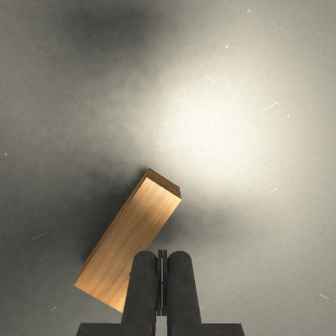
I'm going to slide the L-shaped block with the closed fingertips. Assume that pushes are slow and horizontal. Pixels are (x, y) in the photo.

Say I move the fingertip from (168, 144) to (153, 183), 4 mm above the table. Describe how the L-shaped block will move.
It slides along with almost no turn.
